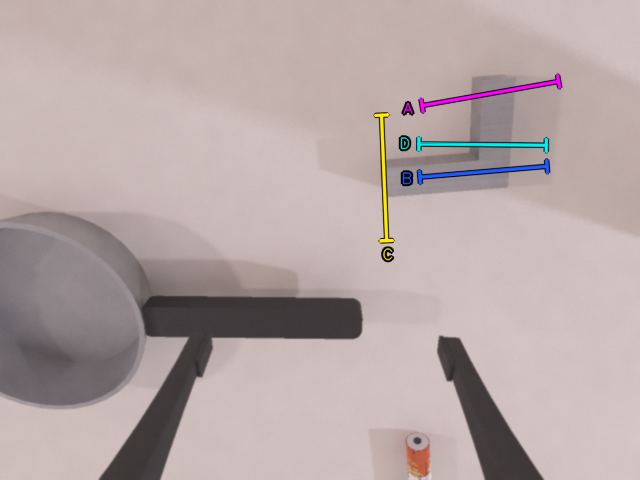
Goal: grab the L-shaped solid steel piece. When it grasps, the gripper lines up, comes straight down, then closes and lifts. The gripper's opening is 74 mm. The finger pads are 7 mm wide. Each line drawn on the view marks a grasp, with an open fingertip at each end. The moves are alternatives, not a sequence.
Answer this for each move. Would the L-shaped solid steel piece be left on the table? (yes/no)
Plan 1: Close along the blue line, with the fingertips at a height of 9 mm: yes
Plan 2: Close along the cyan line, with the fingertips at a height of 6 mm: no
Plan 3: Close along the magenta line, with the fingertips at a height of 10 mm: no
